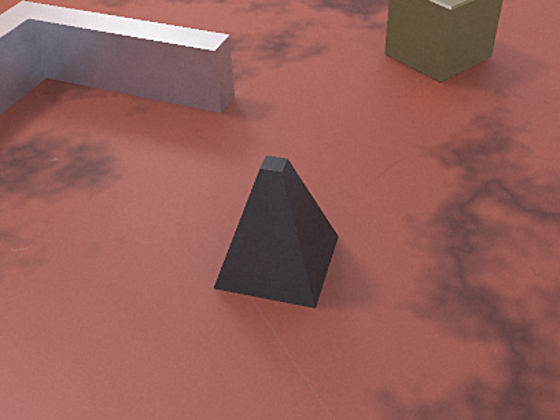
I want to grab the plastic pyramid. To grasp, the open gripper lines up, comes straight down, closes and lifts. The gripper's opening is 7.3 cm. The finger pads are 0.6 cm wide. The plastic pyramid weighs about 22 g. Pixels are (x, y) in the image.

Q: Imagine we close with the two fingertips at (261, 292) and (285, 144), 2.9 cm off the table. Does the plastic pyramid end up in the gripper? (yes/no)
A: yes
